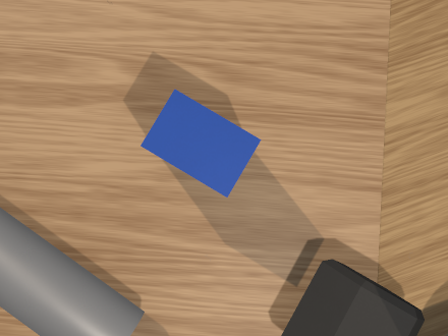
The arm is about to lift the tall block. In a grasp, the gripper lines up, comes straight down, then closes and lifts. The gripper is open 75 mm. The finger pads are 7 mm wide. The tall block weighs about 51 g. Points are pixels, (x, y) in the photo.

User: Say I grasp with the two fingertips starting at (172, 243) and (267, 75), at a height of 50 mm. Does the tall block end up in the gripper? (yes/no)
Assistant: yes
